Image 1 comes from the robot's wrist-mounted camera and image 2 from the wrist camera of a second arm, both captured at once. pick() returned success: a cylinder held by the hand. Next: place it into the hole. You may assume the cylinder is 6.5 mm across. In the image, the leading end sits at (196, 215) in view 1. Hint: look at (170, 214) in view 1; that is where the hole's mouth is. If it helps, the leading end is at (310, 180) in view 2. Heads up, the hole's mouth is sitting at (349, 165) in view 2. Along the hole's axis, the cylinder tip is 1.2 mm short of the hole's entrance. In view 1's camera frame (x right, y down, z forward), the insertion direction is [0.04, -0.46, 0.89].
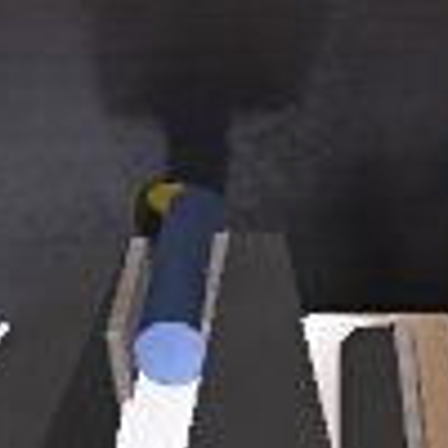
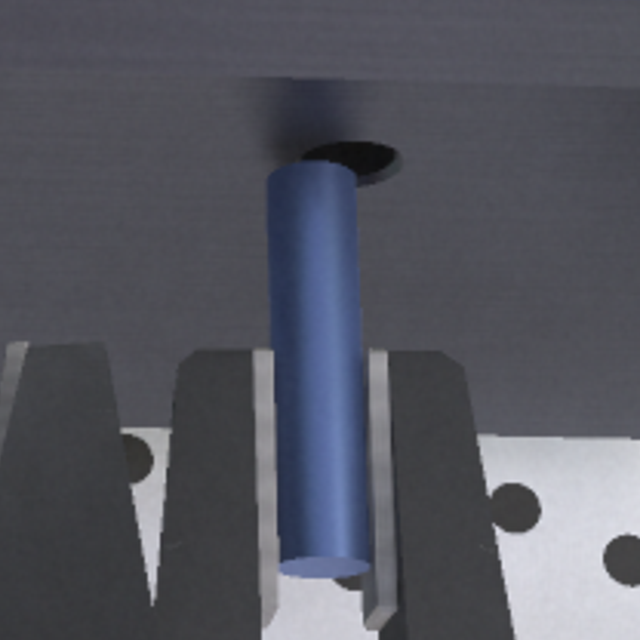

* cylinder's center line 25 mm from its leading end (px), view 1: (175, 333)
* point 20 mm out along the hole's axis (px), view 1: (151, 303)
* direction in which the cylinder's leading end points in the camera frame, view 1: [0.04, -0.46, 0.89]
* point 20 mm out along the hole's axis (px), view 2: (358, 427)
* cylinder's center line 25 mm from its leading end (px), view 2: (320, 514)
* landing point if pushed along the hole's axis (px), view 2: (310, 166)
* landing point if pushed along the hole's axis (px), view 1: (196, 210)

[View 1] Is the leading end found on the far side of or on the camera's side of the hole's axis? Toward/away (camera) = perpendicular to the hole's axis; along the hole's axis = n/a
camera's side

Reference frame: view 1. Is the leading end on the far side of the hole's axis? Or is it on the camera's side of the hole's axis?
camera's side
